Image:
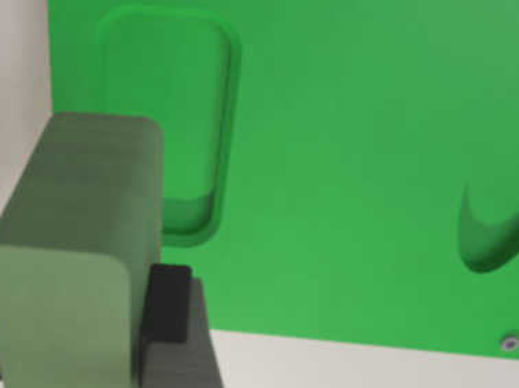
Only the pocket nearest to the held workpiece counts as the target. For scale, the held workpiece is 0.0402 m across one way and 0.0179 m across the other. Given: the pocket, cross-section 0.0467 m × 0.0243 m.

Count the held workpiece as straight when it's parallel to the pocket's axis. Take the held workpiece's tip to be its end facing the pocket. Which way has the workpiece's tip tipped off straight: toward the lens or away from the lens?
Toward the lens, by 4°.

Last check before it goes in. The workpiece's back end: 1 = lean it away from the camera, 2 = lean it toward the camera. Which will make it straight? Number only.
2

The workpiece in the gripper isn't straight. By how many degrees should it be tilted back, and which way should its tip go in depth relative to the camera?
4°, tip away from the camera

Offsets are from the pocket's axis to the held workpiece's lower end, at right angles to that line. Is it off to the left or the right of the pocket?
left

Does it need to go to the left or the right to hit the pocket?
right

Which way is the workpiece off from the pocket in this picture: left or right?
left

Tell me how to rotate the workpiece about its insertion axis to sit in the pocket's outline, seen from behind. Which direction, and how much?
Clockwise, 2 degrees

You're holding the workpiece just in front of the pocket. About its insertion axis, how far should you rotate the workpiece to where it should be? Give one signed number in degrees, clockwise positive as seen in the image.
+2°

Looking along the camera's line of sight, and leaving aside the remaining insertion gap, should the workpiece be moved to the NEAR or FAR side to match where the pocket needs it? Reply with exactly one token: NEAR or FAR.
NEAR

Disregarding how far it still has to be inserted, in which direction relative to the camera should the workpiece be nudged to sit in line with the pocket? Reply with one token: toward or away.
toward
